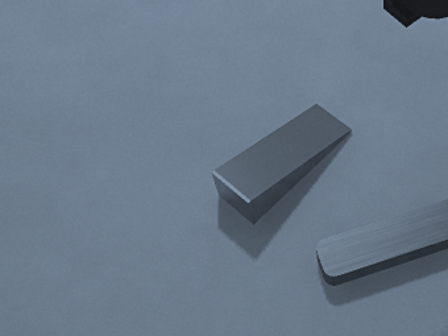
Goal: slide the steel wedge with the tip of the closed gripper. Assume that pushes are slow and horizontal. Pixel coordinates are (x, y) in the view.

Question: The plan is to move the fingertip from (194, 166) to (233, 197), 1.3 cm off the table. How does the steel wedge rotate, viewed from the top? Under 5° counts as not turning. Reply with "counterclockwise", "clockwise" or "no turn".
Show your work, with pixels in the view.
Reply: In the view, it goes mostly right.
The center of mass is at (272, 167). Projected to the push's height, it's at (271, 163).
The push's line passes below the center of mass.
Pushing right, below the center of mass, turns it counterclockwise.
Answer: counterclockwise
